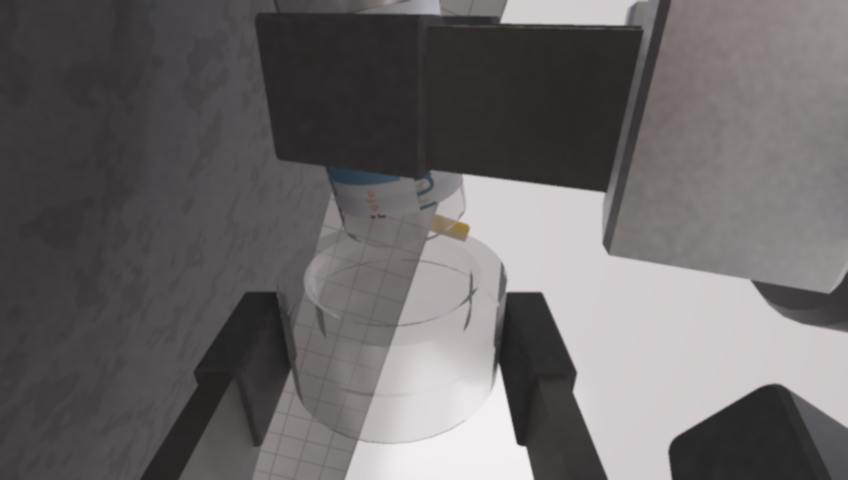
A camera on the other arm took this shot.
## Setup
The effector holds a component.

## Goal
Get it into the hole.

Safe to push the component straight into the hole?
Not yet. Swing the component's back end 10 degrees to the right and 2 degrees away from the viewer, pivoting on its leading end. Move the component 3.8 mm to the left and 5.4 mm toward the viewer. Then guide it straight in.
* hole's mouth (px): (393, 269)
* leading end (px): (406, 218)
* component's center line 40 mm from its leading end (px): (370, 56)
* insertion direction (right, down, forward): [0.00, 0.89, 0.46]
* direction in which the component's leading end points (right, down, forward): [0.17, 0.85, 0.50]
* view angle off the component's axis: 63 degrees
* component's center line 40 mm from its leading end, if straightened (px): (402, 52)
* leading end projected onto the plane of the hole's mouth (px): (407, 258)
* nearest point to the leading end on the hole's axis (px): (391, 228)
